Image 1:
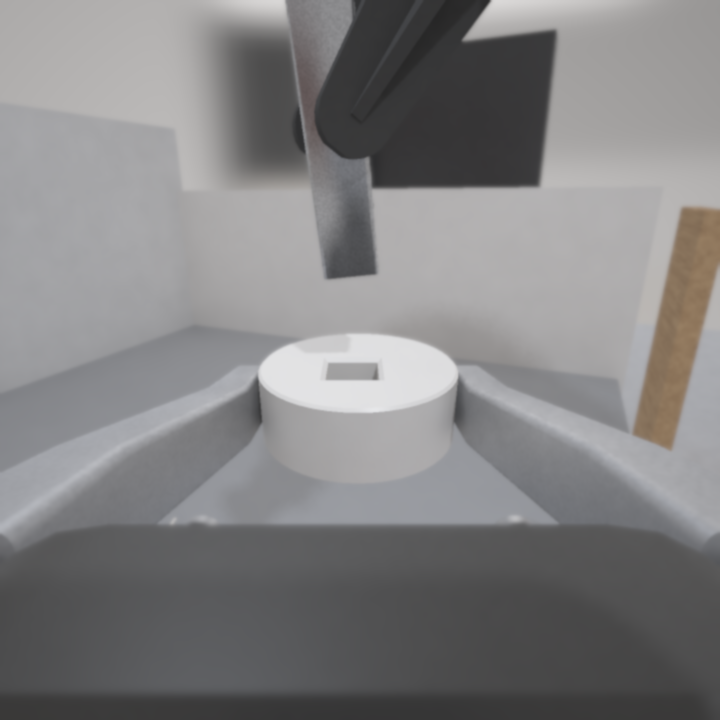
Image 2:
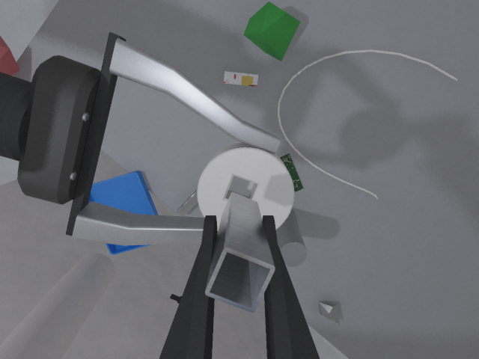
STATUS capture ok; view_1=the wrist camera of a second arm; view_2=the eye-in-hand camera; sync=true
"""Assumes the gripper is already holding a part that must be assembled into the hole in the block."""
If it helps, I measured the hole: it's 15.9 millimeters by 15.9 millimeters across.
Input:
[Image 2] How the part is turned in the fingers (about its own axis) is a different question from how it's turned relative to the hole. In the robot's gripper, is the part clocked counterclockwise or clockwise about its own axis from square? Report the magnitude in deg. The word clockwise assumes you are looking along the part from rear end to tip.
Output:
23 degrees clockwise
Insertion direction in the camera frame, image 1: [0.00, 0.93, 0.37]
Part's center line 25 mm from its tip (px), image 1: (341, 175)
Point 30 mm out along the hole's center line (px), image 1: (352, 269)
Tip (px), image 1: (352, 271)
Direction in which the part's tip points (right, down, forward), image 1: [0.11, 0.92, 0.38]
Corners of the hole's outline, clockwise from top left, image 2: (233, 176), (258, 184), (248, 207), (225, 198)
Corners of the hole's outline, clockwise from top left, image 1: (328, 358), (377, 358), (379, 378), (324, 378)
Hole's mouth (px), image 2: (241, 191)
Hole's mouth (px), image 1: (352, 368)
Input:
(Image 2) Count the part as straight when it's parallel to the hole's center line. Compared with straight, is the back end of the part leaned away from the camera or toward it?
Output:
Toward the camera
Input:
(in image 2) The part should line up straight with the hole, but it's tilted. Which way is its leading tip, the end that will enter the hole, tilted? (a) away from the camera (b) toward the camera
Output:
a
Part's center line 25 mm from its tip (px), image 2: (239, 226)
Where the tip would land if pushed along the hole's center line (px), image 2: (241, 192)
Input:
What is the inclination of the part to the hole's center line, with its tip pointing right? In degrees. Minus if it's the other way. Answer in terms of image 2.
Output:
-1
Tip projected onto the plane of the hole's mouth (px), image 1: (353, 368)
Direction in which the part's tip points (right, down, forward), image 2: [0.00, -0.17, 0.99]
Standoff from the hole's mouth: 29.4 mm
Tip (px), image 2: (239, 210)
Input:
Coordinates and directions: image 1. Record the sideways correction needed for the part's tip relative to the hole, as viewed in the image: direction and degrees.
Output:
Left, 6°
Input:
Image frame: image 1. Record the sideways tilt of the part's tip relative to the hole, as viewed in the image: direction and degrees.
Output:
Right, 6°
